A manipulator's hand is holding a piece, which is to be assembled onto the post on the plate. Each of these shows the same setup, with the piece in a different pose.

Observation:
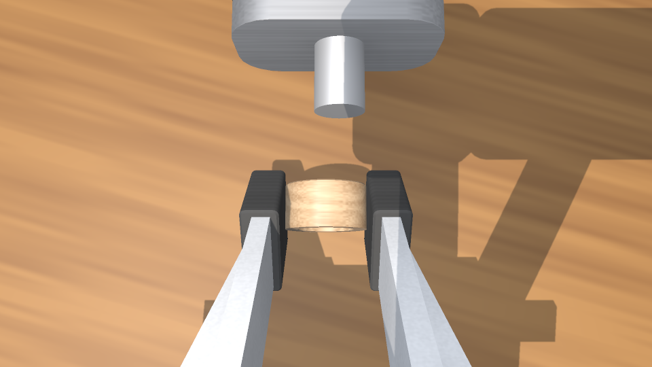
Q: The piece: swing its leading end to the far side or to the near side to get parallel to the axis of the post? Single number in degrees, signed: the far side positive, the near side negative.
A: 0.0
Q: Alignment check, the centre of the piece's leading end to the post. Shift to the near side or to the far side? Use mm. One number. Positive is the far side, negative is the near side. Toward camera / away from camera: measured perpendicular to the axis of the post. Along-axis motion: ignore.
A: 2.6
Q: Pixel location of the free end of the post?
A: [339, 111]
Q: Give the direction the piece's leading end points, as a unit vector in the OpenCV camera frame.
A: [0.00, -0.99, 0.15]
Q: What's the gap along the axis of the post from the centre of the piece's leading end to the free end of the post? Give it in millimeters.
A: 20.9 mm

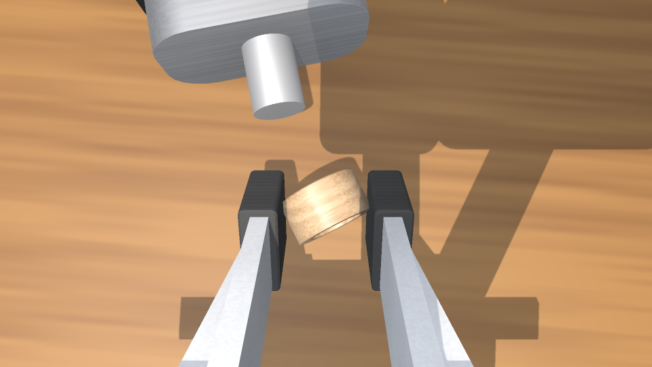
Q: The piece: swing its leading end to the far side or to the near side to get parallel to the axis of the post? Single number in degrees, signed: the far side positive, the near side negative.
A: -0.3
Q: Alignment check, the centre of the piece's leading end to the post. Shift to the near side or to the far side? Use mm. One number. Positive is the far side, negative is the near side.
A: -1.4
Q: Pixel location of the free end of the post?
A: [279, 111]
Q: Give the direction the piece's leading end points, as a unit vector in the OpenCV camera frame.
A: [-0.45, -0.88, 0.14]
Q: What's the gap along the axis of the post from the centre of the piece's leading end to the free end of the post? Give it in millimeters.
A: 22.0 mm

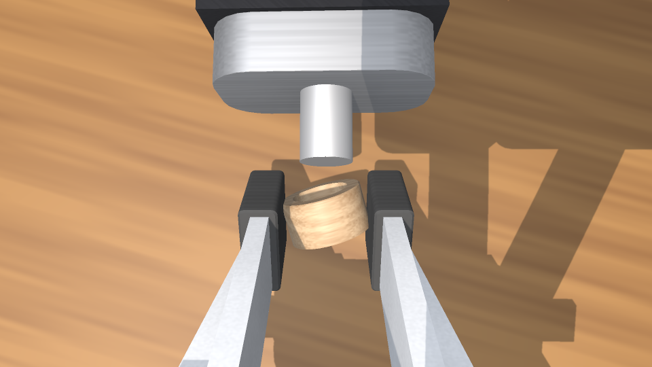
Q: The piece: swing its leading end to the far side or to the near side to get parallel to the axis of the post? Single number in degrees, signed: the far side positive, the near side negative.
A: 20.2
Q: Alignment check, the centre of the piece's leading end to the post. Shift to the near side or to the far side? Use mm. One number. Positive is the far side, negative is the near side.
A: 0.3
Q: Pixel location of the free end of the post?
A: [326, 161]
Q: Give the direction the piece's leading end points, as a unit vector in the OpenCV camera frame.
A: [-0.26, -0.94, -0.19]
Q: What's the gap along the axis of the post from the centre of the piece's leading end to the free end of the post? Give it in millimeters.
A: 8.0 mm

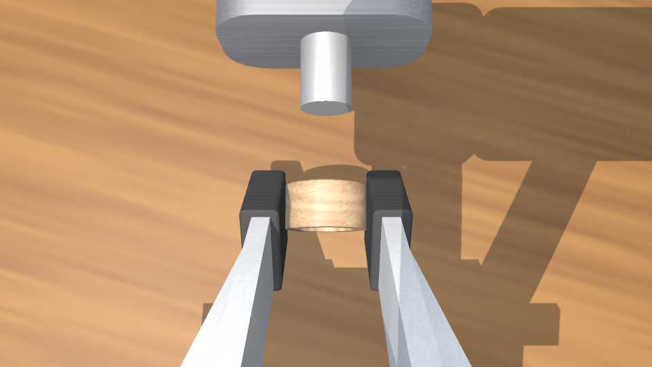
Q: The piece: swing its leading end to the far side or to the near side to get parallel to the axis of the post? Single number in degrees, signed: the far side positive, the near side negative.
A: 0.0
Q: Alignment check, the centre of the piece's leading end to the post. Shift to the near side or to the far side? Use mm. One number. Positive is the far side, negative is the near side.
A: 0.0
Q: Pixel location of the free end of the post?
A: [325, 108]
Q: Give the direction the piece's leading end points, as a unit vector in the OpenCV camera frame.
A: [0.00, -0.99, 0.15]
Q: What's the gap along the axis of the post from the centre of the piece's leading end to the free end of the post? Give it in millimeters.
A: 21.0 mm

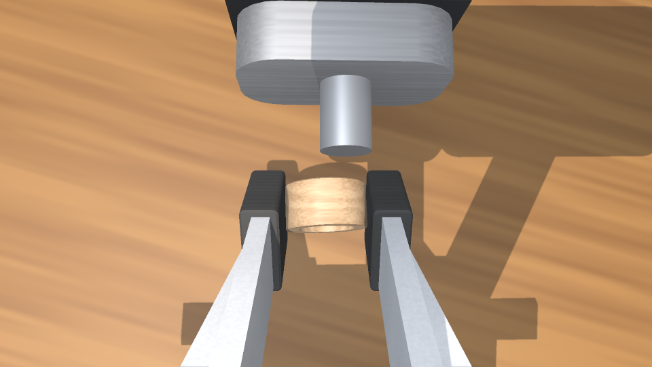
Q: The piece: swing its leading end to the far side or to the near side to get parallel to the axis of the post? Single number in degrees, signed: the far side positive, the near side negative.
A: -1.5
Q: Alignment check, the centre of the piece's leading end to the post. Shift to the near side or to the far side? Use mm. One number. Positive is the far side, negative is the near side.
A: 0.6
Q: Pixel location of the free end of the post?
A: [345, 151]
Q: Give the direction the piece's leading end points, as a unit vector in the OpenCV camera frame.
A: [-0.04, -0.98, 0.19]
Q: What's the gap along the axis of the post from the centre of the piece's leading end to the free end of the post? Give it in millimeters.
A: 9.3 mm
